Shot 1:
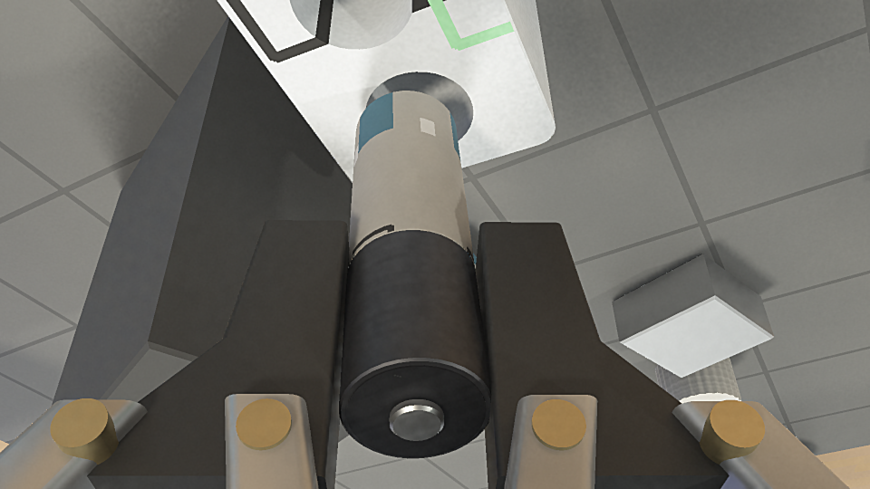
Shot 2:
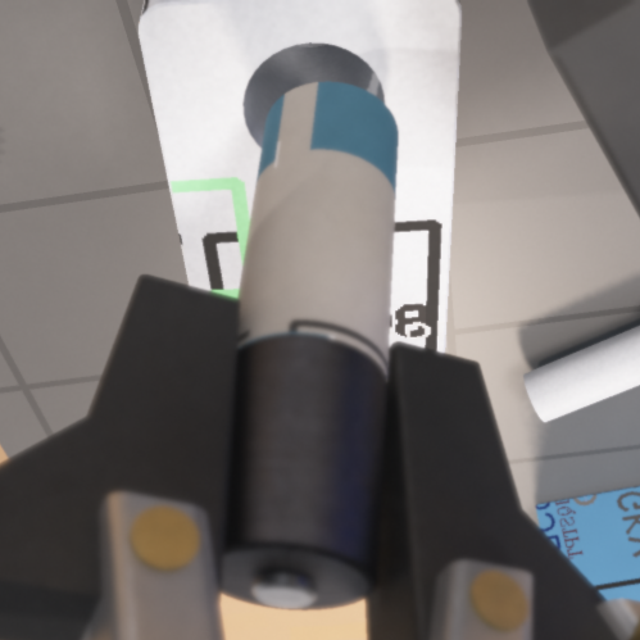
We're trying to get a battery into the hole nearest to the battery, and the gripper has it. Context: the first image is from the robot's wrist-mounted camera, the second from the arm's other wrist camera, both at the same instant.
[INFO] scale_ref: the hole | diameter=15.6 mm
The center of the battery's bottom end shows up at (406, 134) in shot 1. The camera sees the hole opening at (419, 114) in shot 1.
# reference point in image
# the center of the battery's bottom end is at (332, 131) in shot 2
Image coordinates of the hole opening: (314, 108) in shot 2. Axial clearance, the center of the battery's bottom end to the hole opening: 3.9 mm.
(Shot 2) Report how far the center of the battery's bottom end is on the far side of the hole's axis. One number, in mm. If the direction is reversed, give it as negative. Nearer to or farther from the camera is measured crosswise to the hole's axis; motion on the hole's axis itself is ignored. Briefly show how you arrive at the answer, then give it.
Shot 2: tip at (332, 131), hole at (314, 108)
Shot 1: tip at (406, 134), hole at (419, 114)
Let g be the gap along the axis, d the offset away from shot 2's camera, and s the offset to the right in shot 2
s ≈ 1.8 mm
In shot 2 it looks 2.4 mm out along the axis: 0.52 g + 0.86 d - 0.01 s = 2.4
In shot 1 it looks 2.8 mm out along the axis: 0.67 g - 0.68 d + 0.3 s = 2.8
Solving: g = 3.9 mm, d = 0.5 mm
So: 0.5

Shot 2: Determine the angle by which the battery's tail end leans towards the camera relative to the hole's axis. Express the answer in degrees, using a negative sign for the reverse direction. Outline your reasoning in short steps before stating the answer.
If it were straight, the battery would be seen about 32° from end-on
It's seen about 44° from end-on
Its tail end leans 44 - 32 = 12° further from the camera, so its tip points nearer to the camera
So: -12

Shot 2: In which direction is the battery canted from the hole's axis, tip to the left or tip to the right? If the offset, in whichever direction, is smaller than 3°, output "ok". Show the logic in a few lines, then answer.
Tip at (332, 131)
50 mm back along its center line: (285, 581)
If it were straight, that would be at (358, 521)
The difference has a component of 78.3 px to the left
At about 13.5 px/mm, that's 78.3 / 13.5 = 5.8 mm
Its tail end leans asin(5.8 / 50) = 7° that way, so its tip points to the right
So: Right
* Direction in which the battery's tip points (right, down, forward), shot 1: [-0.05, -0.62, 0.78]
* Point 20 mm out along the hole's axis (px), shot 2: (319, 220)
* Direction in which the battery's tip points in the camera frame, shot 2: [0.07, -0.83, 0.56]
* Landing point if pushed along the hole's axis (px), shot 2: (330, 112)
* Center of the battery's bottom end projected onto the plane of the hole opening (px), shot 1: (406, 115)

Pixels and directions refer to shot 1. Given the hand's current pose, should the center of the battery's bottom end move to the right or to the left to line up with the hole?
Right
